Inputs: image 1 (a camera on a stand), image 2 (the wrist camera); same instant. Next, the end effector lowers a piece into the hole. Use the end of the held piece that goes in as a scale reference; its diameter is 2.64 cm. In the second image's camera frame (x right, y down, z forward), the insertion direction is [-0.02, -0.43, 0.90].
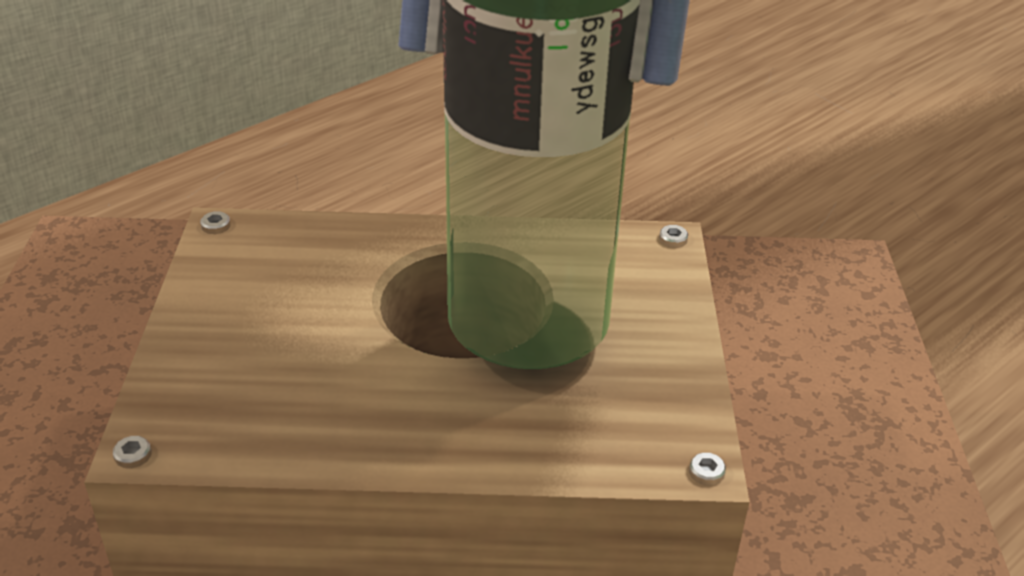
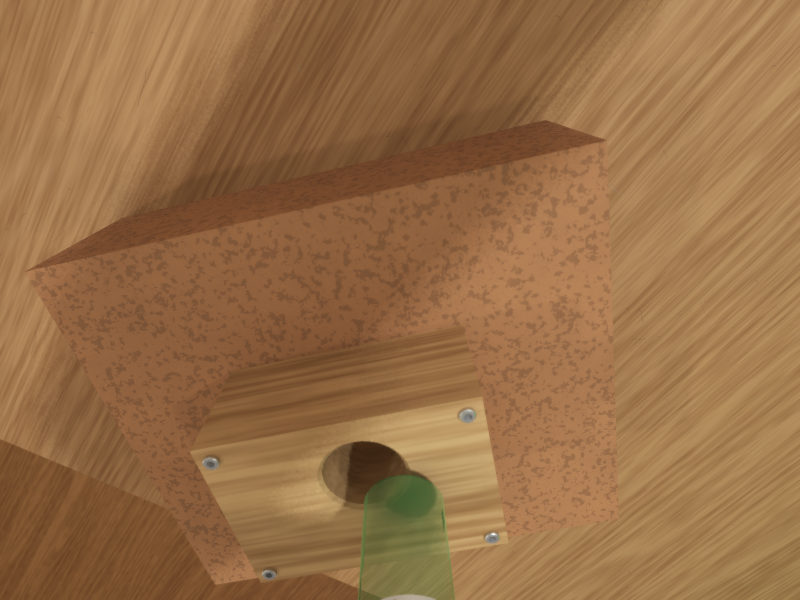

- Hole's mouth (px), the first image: (463, 296)
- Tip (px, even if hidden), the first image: (528, 318)
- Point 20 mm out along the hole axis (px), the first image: (462, 201)
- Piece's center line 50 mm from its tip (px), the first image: (540, 39)
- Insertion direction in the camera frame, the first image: [-0.02, 0.77, 0.63]
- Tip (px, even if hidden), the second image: (403, 502)
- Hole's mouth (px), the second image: (364, 476)
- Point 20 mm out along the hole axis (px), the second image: (360, 528)
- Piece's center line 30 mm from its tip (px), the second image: (406, 590)
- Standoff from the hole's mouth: 4.2 mm
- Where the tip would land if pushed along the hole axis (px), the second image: (403, 492)
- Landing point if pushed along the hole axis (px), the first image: (528, 337)

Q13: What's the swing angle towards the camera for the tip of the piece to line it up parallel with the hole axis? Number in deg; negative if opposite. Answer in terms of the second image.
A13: 0

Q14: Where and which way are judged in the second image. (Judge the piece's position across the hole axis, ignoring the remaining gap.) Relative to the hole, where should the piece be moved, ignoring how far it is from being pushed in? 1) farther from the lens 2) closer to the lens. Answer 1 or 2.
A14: 2

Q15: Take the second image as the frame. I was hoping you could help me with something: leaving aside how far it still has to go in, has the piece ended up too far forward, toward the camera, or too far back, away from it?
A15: back

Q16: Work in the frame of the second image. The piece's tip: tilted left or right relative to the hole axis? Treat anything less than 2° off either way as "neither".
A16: neither

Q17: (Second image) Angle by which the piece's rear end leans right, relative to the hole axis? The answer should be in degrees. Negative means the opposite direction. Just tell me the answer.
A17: 0

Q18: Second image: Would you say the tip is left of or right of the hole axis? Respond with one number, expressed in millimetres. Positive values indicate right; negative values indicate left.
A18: 13.3
